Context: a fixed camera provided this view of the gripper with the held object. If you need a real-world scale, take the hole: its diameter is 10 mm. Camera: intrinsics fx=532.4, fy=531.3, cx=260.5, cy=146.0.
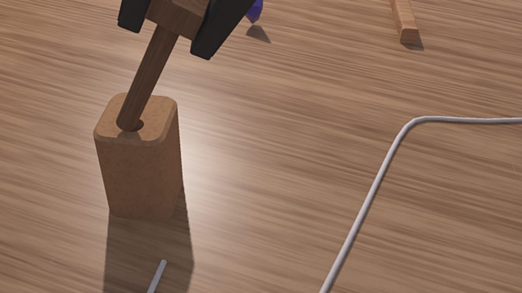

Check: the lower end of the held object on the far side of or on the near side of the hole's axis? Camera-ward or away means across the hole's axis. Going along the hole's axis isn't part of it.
Near side
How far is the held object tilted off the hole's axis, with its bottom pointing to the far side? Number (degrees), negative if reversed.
16
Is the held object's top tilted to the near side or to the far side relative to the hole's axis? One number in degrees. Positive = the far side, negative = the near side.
-16
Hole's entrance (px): [133, 124]
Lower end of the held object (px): [125, 123]
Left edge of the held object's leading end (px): [115, 122]
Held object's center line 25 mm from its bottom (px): [141, 88]
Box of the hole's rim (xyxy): [122, 118, 143, 131]
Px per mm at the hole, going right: 2.2
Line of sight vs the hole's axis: 52°
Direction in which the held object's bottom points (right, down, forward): [-0.45, 0.57, 0.69]
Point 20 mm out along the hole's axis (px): [127, 89]
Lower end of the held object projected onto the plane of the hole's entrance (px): [126, 128]
